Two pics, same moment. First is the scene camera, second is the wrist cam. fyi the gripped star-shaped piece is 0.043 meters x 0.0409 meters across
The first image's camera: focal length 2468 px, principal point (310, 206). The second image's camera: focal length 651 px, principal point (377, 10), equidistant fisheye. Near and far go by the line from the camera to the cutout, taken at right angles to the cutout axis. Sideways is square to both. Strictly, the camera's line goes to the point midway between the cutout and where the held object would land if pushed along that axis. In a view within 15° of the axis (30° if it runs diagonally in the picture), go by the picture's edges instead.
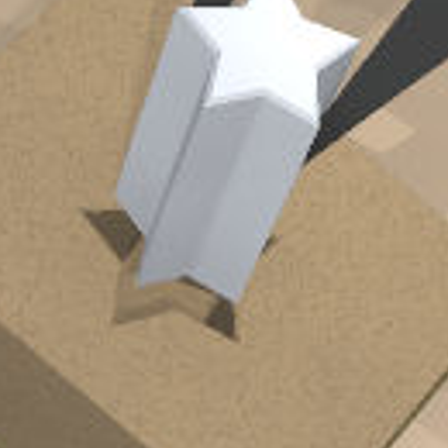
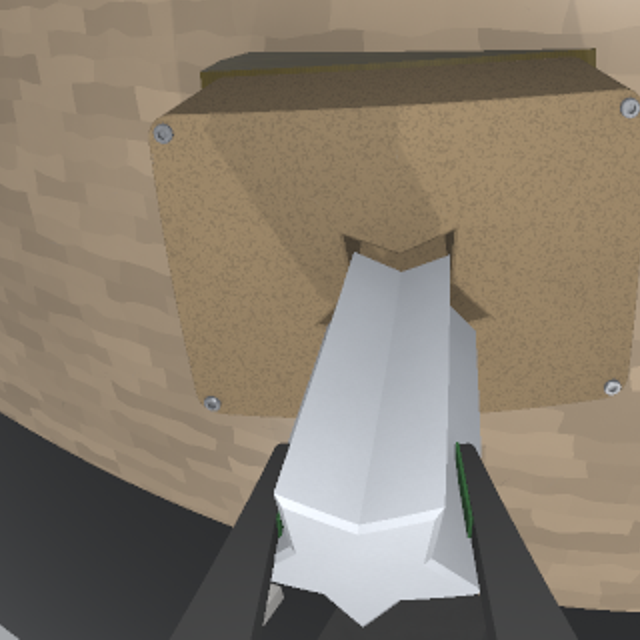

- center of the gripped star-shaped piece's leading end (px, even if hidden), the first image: (191, 235)
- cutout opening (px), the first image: (179, 253)
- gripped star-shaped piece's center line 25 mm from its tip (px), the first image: (210, 189)
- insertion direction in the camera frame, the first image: [-0.27, 0.43, 0.86]
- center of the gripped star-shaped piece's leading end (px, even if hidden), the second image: (401, 307)
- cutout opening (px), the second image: (402, 300)
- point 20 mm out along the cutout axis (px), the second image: (402, 335)
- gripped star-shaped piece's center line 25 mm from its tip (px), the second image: (394, 355)
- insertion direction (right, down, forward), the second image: [0.05, -0.08, 1.00]
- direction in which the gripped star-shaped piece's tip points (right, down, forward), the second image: [0.10, -0.09, 0.99]
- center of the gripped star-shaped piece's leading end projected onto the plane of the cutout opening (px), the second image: (402, 293)
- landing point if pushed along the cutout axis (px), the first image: (184, 247)
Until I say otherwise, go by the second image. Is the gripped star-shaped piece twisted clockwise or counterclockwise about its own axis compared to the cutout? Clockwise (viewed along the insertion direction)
clockwise
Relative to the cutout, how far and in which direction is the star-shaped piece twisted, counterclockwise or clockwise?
It's twisted 3° clockwise.
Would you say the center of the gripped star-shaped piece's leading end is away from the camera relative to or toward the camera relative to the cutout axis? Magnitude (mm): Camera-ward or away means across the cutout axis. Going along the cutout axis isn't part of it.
2.2 mm toward
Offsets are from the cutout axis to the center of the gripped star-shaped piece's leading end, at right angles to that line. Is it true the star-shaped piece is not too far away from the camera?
Yes
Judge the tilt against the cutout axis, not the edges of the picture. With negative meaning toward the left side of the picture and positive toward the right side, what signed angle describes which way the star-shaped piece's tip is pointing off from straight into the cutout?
+3°
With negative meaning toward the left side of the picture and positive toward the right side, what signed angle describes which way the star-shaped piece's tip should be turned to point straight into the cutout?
-3°
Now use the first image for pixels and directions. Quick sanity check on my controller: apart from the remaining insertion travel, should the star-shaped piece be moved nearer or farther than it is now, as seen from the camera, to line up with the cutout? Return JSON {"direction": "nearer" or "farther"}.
{"direction": "nearer"}
